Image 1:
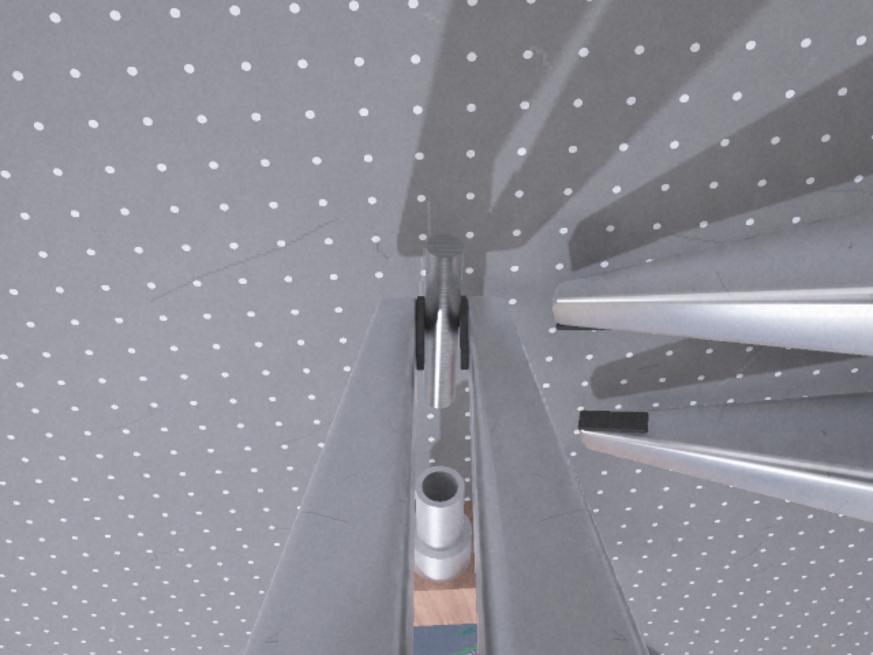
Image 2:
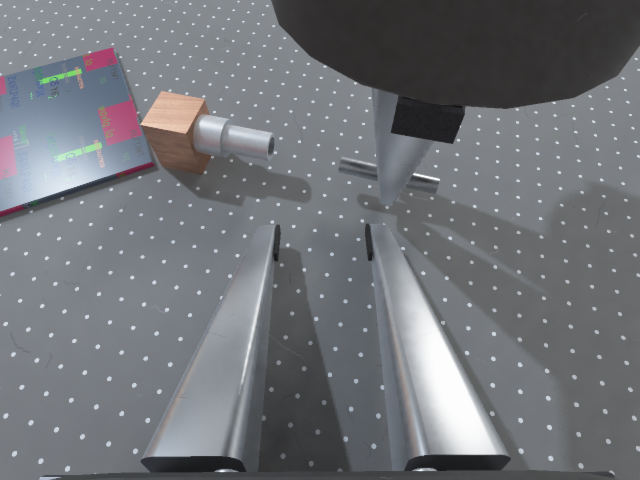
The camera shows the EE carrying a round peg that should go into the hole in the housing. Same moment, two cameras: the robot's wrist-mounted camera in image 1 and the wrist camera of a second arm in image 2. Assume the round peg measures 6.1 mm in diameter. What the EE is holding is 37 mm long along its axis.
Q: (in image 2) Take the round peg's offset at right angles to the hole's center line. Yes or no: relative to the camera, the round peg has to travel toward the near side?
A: Yes
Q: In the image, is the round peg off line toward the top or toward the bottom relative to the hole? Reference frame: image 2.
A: Toward the bottom
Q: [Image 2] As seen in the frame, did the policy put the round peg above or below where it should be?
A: Below
